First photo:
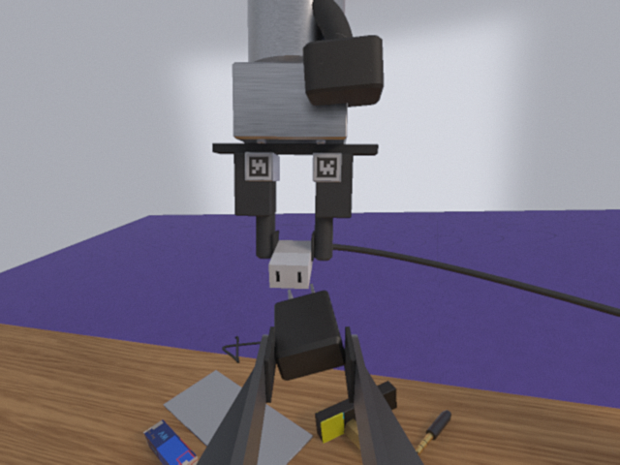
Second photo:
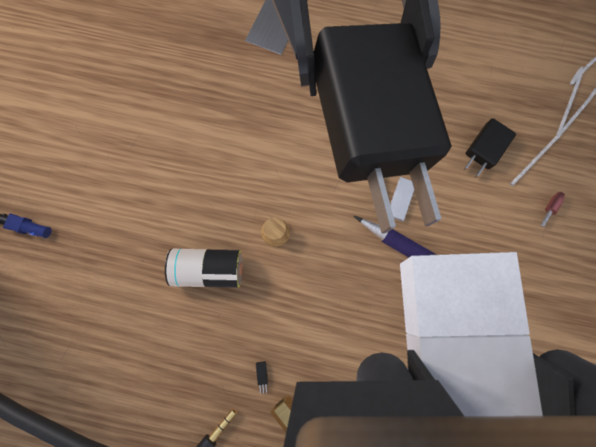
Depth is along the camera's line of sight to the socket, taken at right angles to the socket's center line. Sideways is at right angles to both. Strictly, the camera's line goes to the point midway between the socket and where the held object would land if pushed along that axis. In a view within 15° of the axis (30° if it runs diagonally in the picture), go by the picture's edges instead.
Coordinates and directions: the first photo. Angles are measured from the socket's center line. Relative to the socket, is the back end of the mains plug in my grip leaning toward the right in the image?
Yes
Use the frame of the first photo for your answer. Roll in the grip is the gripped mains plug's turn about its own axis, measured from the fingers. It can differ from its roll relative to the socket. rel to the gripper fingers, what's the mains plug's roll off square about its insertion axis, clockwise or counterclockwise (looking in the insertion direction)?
counterclockwise
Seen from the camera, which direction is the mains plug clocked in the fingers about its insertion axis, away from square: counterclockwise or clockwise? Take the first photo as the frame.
counterclockwise
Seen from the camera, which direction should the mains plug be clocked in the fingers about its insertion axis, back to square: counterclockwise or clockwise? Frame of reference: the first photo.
clockwise
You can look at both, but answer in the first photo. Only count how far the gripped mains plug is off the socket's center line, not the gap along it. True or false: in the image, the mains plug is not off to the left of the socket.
True
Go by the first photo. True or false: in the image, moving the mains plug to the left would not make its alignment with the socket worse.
True
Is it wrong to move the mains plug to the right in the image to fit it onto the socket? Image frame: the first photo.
Yes
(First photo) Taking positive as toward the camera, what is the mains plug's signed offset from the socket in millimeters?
-2 mm
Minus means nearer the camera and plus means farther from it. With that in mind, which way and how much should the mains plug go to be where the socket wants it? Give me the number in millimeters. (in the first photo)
-2 mm
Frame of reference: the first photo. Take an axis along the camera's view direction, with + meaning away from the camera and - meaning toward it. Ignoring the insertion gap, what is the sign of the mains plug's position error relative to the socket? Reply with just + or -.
+
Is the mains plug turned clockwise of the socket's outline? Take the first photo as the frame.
No.
